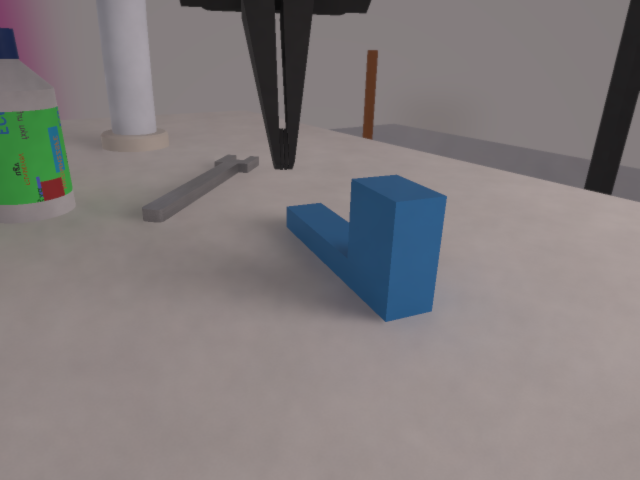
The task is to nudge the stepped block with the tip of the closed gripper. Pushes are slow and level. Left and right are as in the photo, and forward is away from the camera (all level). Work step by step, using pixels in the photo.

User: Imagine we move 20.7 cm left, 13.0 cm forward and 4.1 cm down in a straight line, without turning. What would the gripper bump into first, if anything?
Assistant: Path of the gripper's tip: [284, 167] to [60, 173]
Height above the table: 6.7 cm to 2.6 cm
After 21.9 cm, a finger hits the bottle at [61, 131].
Answer: The bottle
